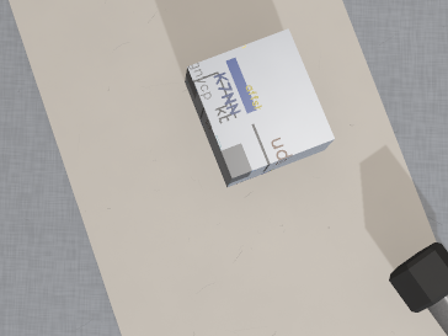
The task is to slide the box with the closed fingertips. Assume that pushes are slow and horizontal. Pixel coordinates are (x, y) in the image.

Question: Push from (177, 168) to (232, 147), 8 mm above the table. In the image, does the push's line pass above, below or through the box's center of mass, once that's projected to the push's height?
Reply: Below it

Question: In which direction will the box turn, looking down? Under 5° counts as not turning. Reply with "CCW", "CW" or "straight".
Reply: CCW
